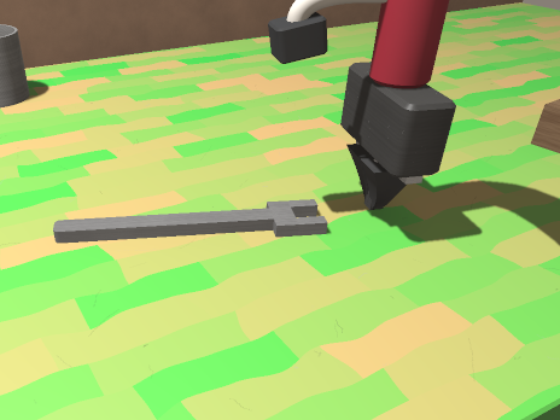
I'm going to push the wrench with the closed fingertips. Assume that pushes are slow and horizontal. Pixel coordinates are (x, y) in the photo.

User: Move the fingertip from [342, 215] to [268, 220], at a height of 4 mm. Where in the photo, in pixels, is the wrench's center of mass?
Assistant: [202, 223]

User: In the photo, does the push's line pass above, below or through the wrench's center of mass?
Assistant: Through it

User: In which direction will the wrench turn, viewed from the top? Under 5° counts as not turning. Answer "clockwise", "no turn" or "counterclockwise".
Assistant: no turn
